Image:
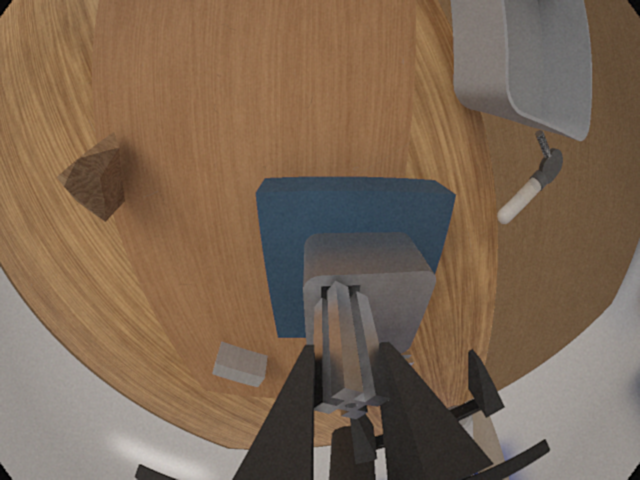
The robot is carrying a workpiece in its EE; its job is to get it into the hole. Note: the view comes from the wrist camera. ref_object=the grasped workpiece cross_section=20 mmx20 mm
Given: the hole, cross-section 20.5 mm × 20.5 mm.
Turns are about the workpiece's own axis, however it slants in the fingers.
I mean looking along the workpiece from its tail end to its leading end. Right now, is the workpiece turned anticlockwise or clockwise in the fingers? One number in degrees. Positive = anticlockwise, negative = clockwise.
-32
